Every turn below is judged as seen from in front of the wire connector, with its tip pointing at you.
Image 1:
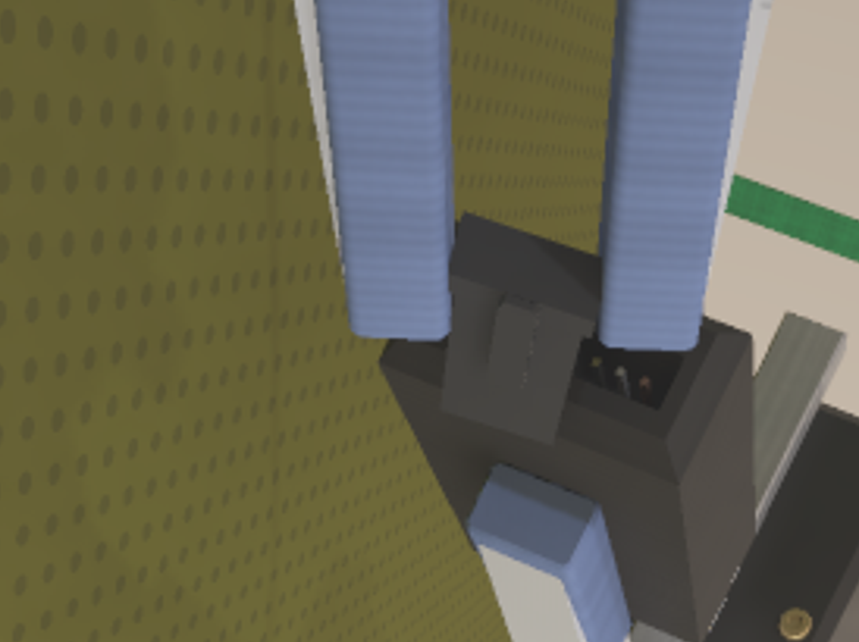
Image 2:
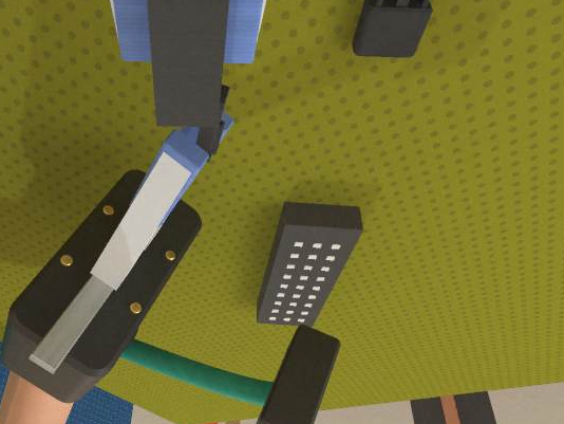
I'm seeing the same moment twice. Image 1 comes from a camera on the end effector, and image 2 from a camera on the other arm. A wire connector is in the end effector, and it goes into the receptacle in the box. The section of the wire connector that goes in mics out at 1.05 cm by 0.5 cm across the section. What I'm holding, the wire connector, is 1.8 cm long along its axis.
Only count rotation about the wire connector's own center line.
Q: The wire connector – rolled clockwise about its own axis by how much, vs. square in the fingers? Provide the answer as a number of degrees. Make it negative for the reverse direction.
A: -12.2
